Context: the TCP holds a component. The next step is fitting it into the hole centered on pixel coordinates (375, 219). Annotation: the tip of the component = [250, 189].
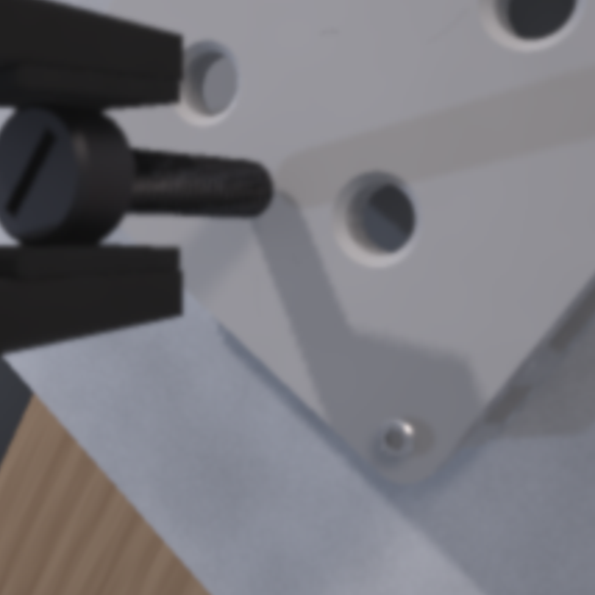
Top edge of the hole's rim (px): [375, 182]
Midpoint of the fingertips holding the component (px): [125, 176]
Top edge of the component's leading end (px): [251, 161]
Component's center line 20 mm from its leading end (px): [156, 182]
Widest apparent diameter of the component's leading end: 57 px
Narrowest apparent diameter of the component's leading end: 47 px
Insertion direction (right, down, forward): [0.60, 0.00, 0.80]
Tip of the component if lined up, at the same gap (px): [364, 219]

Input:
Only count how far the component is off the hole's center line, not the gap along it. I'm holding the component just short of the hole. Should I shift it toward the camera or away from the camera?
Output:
I should shift it toward the camera.

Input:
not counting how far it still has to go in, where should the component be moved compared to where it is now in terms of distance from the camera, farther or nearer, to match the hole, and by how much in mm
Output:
nearer, 16.2 mm

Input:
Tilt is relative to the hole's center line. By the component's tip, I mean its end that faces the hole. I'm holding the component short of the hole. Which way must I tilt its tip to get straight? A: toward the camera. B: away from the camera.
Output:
B

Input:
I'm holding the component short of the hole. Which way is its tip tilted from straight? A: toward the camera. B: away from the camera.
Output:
A

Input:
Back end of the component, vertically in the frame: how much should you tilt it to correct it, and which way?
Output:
2°, down

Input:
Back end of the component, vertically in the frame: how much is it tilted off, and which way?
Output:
2°, up
